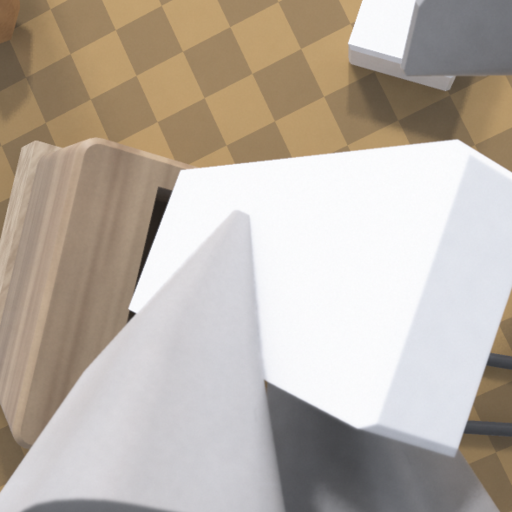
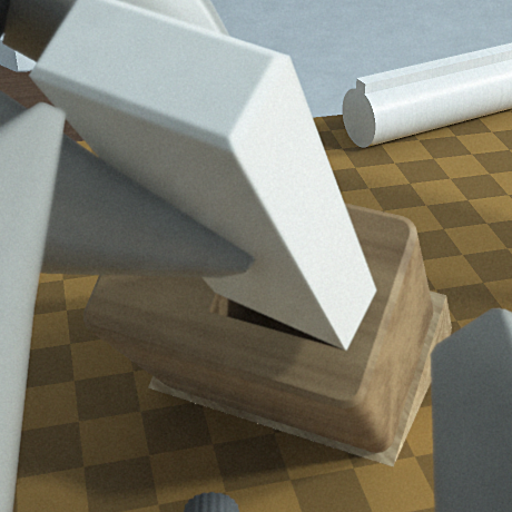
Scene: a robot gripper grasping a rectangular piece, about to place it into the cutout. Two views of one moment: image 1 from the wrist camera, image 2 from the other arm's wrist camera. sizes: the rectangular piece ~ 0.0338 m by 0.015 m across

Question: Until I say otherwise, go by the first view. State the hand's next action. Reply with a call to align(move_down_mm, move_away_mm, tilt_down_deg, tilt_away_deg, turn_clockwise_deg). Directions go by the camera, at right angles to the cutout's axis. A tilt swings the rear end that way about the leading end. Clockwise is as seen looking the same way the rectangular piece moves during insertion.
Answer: align(3.5, 0.4, 0, 0, -8)
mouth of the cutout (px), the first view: (171,262)
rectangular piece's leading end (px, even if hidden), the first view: (181,250)
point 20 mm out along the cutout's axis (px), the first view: (202,270)
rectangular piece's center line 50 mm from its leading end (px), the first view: (284,270)
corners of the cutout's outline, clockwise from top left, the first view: (158,186), (215,202), (184,336), (125,326)
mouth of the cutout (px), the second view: (286,300)
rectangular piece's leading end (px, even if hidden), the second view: (295,293)
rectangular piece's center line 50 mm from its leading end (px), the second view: (236,197)
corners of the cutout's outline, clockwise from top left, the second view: (231,253), (365,288), (344,350), (209,311)
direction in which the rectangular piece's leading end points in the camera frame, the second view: [0.22, 0.35, 0.91]
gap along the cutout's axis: 6 mm
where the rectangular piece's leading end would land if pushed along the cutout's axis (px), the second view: (300,302)
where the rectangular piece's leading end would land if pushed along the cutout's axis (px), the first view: (173,248)
